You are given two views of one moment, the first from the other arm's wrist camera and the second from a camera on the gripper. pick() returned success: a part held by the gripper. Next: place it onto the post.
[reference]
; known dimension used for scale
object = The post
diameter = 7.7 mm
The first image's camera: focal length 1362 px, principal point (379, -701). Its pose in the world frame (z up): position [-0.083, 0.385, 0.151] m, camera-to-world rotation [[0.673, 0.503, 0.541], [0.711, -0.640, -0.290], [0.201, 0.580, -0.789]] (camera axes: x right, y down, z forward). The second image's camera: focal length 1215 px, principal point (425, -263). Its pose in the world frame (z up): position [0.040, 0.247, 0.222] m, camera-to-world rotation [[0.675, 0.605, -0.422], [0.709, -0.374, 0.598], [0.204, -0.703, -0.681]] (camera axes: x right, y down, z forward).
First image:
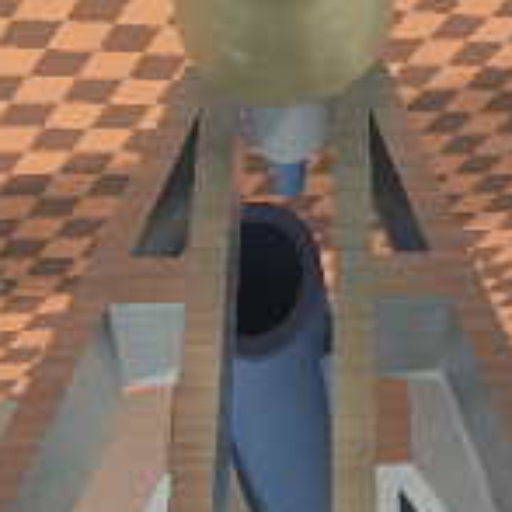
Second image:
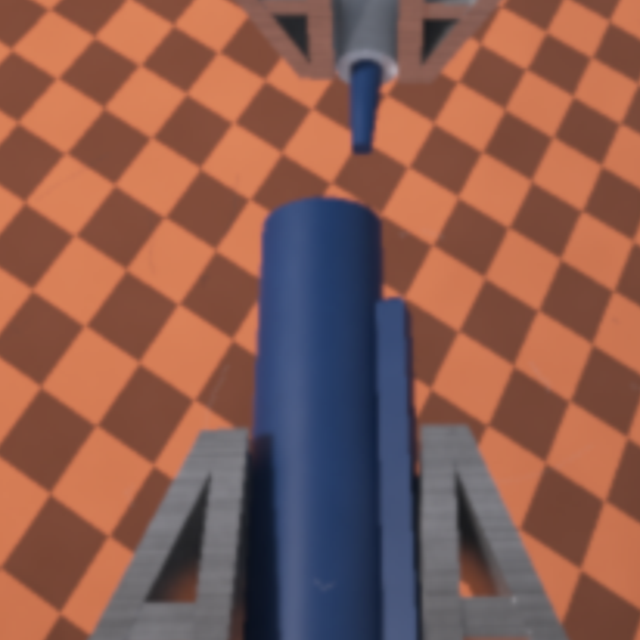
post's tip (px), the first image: (290, 184)
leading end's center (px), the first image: (252, 276)
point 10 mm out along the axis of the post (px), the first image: (292, 246)
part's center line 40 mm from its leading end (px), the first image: (294, 450)
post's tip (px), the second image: (361, 149)
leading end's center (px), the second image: (322, 224)
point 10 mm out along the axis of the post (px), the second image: (355, 239)
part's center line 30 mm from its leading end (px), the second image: (318, 589)
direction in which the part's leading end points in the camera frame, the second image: [-0.05, -0.66, 0.75]
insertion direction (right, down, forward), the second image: [0.02, -0.63, 0.78]
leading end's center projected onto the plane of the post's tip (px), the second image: (330, 135)
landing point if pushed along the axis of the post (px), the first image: (248, 216)
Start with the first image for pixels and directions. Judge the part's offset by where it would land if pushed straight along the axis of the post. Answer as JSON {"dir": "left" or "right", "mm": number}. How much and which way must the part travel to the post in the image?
{"dir": "right", "mm": 3.5}
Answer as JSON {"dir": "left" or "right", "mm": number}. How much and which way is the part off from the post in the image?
{"dir": "left", "mm": 3.5}
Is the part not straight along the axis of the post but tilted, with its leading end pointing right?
no
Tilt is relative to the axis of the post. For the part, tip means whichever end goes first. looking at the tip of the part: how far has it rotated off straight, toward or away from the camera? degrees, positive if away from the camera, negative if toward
-2°
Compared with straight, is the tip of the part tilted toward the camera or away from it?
The tip is tilted 2° toward the camera.
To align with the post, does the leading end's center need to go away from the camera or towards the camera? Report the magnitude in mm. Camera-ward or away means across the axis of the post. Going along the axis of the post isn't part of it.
away, 2.0 mm
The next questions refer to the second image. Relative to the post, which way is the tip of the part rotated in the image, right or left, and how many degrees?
Left, 4 degrees
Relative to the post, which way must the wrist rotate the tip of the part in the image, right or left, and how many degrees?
Right, 4 degrees
